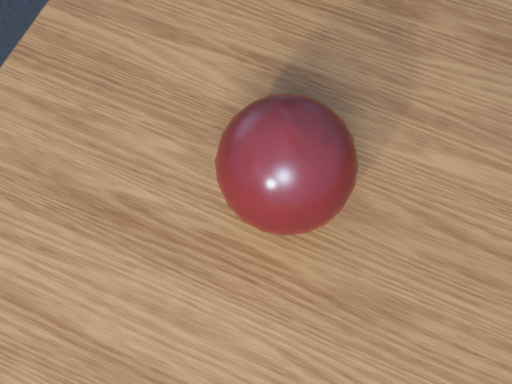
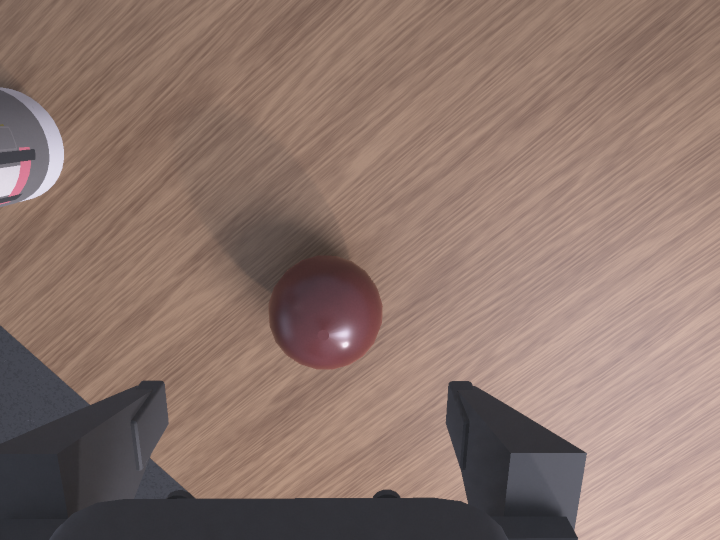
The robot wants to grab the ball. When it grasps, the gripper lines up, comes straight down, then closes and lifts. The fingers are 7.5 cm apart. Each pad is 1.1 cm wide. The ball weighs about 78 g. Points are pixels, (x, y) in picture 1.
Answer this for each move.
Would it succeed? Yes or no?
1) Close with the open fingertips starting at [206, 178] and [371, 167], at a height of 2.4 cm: Yes
